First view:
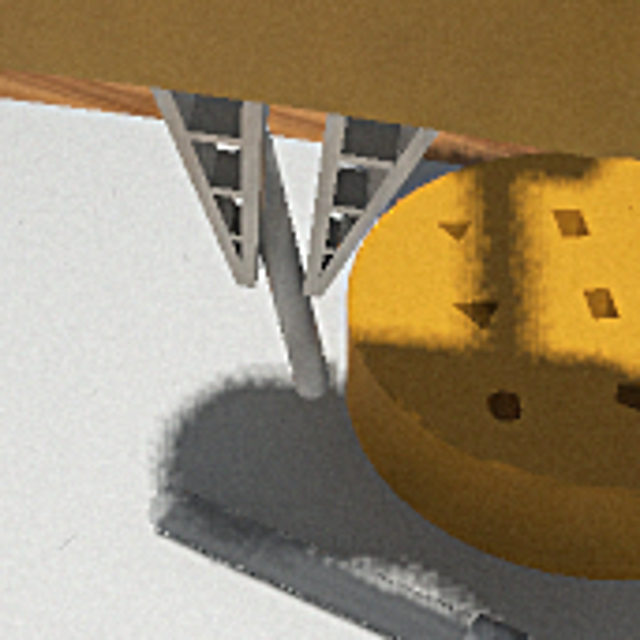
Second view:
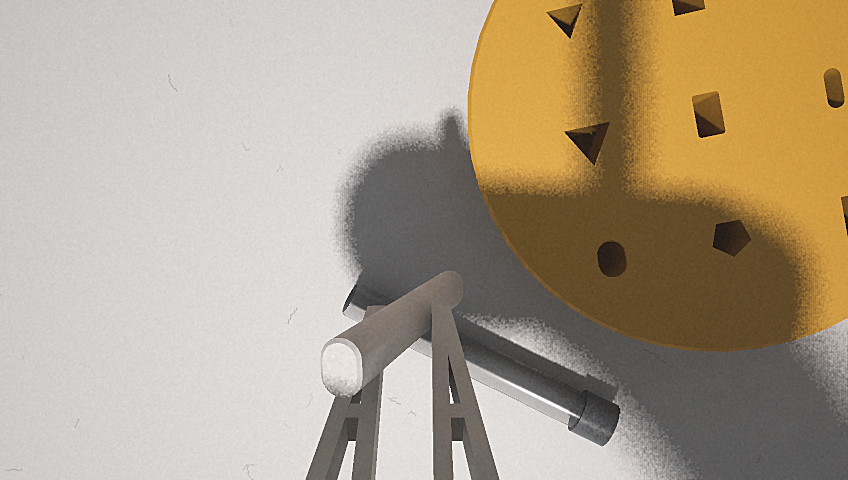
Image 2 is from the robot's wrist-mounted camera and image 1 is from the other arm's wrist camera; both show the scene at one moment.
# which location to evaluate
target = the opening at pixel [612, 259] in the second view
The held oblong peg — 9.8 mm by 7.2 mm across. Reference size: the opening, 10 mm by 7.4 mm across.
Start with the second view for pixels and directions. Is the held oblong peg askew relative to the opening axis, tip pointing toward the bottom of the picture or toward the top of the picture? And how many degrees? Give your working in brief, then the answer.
Tip at [450, 287]
50 mm back along its center line: [385, 335]
If it were straight, that would be at [428, 326]
The difference has a component of 11.0 px toward the bottom of the picture
At about 5.26 px/mm, that's 11.0 / 5.26 = 2.1 mm
Its rear end leans asin(2.1 / 50) = 2° that way, so its tip points toward the top of the picture
Answer: 2° up
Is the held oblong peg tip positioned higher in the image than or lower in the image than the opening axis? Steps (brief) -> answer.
Tip at [450, 287], opening at [612, 259]
Gap along the axis ≈ 9.9 mm
Pushed straight in, it lands at [453, 282]
Its miss has a component of 25.8 px toward the bottom of the picture
Scale that way ≈ 3.55 px/mm
Offset = 25.8 / 3.55 = 7.3 mm
Answer: Lower
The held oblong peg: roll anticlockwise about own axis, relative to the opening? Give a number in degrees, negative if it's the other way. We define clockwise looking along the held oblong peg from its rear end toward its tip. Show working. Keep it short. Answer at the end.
Across its tip, its midline runs from [450, 272] to [450, 303]
Matched to the opening, that would run from [447, 272] to [453, 303]
So it's rolled about 11° clockwise
Answer: -11
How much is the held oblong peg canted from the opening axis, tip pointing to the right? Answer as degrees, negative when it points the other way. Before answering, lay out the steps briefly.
Tip at [450, 287]
50 mm back along its center line: [385, 335]
If it were straight, that would be at [428, 326]
The difference has a component of 44.1 px to the left
At about 5.26 px/mm, that's 44.1 / 5.26 = 8.4 mm
Its rear end leans asin(8.4 / 50) = 10° that way, so its tip points to the right
Answer: 10
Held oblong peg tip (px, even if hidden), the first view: [314, 384]
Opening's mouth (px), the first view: [504, 405]
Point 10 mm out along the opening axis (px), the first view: [508, 374]
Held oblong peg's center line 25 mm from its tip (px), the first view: [293, 303]
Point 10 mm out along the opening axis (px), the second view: [619, 263]
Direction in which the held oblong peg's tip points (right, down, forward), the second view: [0.29, -0.10, 0.95]
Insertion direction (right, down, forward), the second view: [0.12, -0.06, 0.99]
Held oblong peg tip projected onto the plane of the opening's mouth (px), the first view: [314, 415]
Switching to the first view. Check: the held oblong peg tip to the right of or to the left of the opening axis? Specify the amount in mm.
43.8 mm left
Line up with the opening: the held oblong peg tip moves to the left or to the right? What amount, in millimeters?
43.8 mm right
